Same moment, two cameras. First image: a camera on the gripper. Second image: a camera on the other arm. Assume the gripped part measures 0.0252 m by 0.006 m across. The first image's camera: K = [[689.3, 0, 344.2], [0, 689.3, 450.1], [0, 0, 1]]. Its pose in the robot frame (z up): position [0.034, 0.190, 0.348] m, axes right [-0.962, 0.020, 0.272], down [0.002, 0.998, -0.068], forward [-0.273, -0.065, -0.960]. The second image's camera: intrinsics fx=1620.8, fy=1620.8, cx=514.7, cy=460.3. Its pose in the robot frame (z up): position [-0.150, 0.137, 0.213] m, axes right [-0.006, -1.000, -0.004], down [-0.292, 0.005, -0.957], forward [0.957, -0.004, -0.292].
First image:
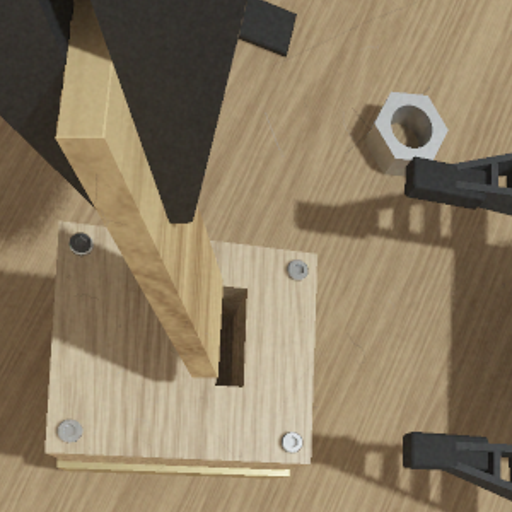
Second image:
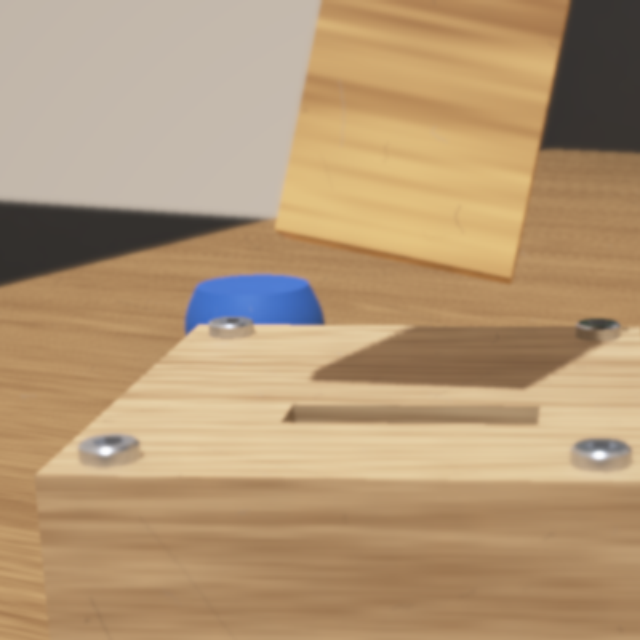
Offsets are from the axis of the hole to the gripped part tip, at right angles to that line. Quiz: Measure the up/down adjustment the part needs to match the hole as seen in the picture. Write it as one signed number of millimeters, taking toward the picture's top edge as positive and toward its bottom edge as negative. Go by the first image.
+2 mm

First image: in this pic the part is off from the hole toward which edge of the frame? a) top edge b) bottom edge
b

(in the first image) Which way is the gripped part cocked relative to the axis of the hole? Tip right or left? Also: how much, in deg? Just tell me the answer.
Right, 15 degrees

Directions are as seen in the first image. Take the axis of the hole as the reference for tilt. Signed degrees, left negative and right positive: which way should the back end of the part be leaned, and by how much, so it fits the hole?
+15°

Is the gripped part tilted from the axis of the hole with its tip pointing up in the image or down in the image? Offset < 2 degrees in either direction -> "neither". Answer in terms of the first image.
Down

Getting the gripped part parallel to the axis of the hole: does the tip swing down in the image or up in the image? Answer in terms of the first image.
Up
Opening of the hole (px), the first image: x=231, y=336
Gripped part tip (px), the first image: x=208, y=328
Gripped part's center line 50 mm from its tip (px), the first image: x=151, y=197
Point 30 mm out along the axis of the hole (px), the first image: x=247, y=305
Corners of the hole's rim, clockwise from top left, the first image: x=219, y=285, x=247, y=288, x=243, y=387, x=215, y=385
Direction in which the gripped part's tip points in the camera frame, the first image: [0.00, 0.27, 0.96]
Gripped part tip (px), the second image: x=394, y=258
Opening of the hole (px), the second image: x=412, y=414
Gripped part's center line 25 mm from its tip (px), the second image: x=442, y=26
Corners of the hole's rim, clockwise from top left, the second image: x=292, y=404, x=539, y=406, x=537, y=424, x=280, y=422
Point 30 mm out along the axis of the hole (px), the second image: x=405, y=122
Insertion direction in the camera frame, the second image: [0.00, 0.96, 0.29]
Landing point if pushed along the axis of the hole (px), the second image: x=398, y=396
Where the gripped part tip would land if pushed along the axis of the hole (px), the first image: x=203, y=342

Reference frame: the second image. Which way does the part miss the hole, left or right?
left
